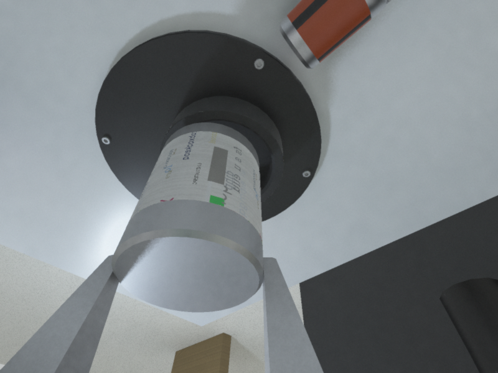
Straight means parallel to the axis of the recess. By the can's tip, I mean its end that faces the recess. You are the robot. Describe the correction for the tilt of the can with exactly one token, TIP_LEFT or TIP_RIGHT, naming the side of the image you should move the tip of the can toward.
TIP_RIGHT
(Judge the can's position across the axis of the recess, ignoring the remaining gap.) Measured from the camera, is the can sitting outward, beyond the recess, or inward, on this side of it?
Inward
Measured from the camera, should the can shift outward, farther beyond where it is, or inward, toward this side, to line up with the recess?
Outward
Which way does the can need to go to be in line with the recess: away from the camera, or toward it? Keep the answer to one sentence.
It needs to go away from the camera.
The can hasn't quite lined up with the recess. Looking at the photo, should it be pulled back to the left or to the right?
It should be pulled back to the right.
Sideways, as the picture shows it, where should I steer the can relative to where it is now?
Further right
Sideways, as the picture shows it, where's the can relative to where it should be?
Too far left
